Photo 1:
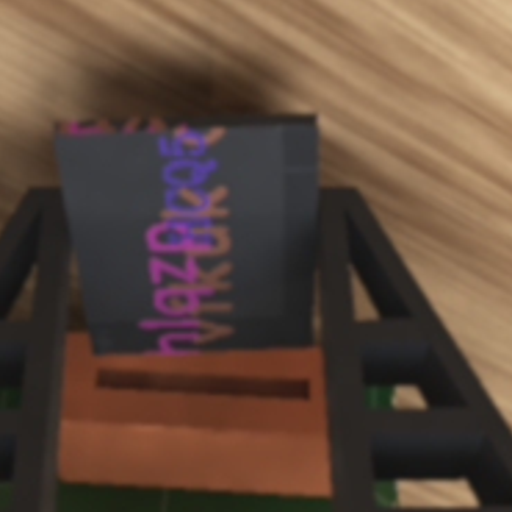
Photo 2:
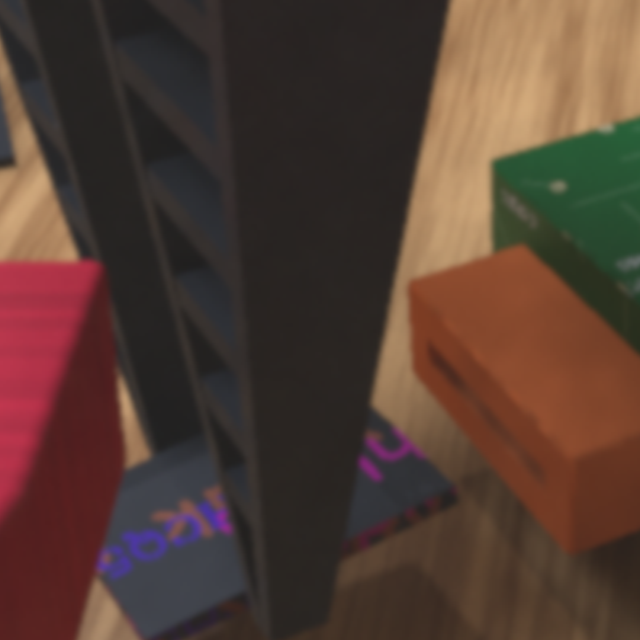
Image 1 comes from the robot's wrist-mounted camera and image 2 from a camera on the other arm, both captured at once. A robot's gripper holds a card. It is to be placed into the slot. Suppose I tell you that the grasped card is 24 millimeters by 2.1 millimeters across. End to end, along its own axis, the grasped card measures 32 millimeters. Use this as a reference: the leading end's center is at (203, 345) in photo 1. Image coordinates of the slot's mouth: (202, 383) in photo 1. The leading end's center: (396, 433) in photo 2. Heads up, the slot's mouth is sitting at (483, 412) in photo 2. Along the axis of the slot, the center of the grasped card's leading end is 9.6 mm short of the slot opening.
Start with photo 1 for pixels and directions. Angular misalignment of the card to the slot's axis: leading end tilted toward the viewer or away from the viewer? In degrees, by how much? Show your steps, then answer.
If it were straight, the card would be seen about 33° from end-on
It's seen about 39° from end-on
Its rear end leans 39 - 33 = 6° away from the viewer, so its leading end points toward the viewer
=> toward, 6 degrees

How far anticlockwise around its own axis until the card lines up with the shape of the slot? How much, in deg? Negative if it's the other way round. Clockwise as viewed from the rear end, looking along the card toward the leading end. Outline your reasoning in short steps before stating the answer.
Across its leading end, its midline runs from (93, 349) to (313, 341)
Matched to the slot, that would run from (93, 343) to (313, 347)
So it's rolled about 4° anticlockwise
=> -4

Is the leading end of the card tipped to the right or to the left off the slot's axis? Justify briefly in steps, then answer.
Leading end at (203, 345)
30 mm back along its center line: (187, 139)
If it were straight, that would be at (205, 161)
The difference has a component of 18.6 px to the left
At about 11.01 px/mm, that's 18.6 / 11.01 = 1.7 mm
Its rear end leans asin(1.7 / 30) = 3° that way, so its leading end points to the right
=> right

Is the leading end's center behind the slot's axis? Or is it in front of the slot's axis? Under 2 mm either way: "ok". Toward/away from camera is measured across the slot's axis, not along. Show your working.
Photo 1: leading end at (203, 345), slot at (202, 383)
Photo 2: leading end at (396, 433), slot at (483, 412)
Let g be the gap along the axis, d the offset away from photo 1's camera, and s the offset to the right in photo 1
s ≈ 0.0 mm
In photo 1 it looks 4.1 mm out along the axis: 0.52 g + 0.85 d = 4.1
In photo 2 it looks 8.7 mm out along the axis: 0.93 g + 0.22 d + 0.28 s = 8.7
Solving: g = 9.6 mm, d = -1.1 mm
=> ok
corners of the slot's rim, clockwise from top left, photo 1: (97, 366), (309, 379), (309, 400), (94, 387)
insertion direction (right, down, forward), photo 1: [-0.03, 0.62, 0.78]
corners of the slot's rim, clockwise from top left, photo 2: (427, 338), (545, 470), (544, 493), (428, 360)
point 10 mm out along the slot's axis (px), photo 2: (394, 443)
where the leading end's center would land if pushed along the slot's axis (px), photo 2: (483, 403)
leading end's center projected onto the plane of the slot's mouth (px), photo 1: (202, 391)

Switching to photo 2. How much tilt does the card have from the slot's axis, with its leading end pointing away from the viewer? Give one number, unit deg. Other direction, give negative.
-1

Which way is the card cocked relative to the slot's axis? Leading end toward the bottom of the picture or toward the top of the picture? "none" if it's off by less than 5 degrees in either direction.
up

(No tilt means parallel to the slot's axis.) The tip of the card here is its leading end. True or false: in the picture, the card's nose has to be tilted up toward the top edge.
False
